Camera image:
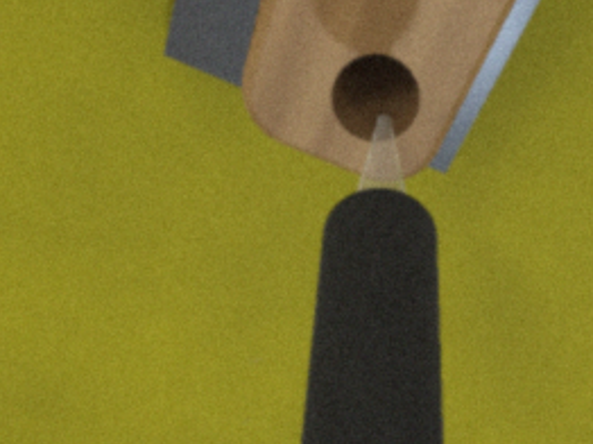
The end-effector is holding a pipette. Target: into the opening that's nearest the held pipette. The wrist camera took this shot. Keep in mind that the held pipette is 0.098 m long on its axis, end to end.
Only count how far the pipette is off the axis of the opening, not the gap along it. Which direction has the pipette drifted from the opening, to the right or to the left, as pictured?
It has drifted to the right.

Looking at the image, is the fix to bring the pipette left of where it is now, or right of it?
The fix is to bring it left.
